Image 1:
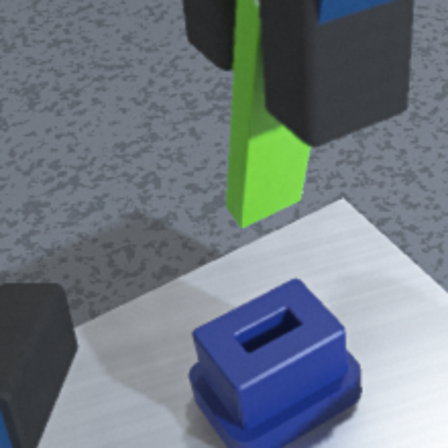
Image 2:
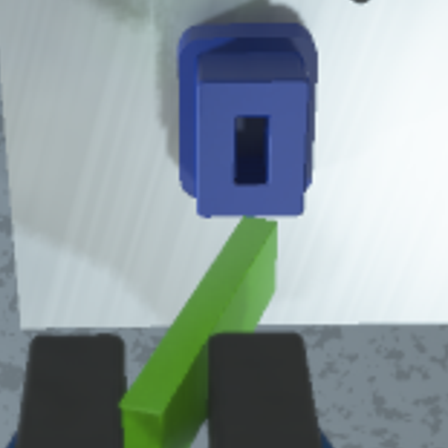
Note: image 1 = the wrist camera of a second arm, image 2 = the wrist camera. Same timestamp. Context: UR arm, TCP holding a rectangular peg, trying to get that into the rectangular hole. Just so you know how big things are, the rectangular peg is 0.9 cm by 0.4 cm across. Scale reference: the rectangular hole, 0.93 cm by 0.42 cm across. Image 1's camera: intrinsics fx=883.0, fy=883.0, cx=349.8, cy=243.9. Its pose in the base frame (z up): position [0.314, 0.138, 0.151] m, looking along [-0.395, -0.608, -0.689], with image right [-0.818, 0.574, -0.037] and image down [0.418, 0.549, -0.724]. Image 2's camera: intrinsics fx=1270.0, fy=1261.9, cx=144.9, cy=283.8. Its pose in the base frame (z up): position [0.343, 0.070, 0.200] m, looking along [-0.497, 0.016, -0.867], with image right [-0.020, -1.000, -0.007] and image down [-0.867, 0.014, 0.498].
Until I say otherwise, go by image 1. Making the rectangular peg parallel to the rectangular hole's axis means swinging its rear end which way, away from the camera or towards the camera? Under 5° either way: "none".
Away
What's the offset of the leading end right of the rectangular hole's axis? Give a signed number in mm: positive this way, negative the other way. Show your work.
Leading end at [263, 203], rectangular hole at [268, 329]
Gap along the axis ≈ 24.0 mm
Pushed straight in, it lands at [280, 327]
Its miss has a component of 12.5 px right
Scale that way ≈ 6.83 px/mm
Offset = 12.5 / 6.83 = 1.8 mm
Answer: +1.8
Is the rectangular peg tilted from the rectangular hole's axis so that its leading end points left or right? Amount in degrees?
Left, 8°
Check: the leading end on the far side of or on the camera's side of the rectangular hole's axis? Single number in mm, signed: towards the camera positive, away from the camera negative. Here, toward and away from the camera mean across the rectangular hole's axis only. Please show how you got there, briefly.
Image 1: leading end at [263, 203], rectangular hole at [268, 329]
Image 2: leading end at [259, 253], rectangular hole at [252, 151]
Let g be the gap along the axis, d the offset away from image 1's camera, and s the offset to the right in image 1
s ≈ 1.8 mm
In image 1 it looks 16.0 mm out along the axis: 0.66 g + 0.75 d - 0.01 s = 16.0
In image 2 it looks -1.0 mm across the axis (right is positive): 0.82 d - 0.57 s = -1.0
Solving: g = 24.2 mm, d = 0.0 mm
Answer: 0.0
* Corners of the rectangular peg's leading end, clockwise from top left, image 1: [224, 206], [284, 178], [301, 201], [240, 230]
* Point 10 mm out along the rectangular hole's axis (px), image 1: [260, 282]
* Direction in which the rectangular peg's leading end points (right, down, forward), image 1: [-0.15, 0.50, 0.86]
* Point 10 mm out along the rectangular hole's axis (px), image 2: [257, 185]
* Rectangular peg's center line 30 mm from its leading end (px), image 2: [171, 401]
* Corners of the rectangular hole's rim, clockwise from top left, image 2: [235, 117], [270, 116], [268, 184], [234, 184]
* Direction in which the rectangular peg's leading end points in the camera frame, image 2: [0.34, -0.47, 0.82]
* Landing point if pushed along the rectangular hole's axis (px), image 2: [246, 163]
